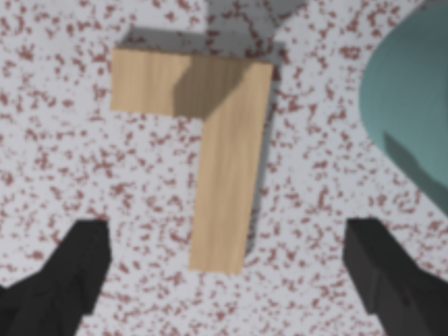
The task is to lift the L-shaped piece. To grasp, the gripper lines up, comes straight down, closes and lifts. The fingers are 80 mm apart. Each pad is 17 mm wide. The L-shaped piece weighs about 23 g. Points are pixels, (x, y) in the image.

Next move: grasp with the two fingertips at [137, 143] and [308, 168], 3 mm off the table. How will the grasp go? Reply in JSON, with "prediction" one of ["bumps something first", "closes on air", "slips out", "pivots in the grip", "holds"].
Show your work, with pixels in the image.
Way in: clear.
The fingers overlap it by 7 mm from their tips.
Width at the pads: 26 mm
Once gripped, the pads press on it head-on.
Weight: about 23 g
Center of mass: [209, 148], 10 mm horizontally from the middle of where it's gripped
The pads can hold that.
Answer: {"prediction": "holds"}
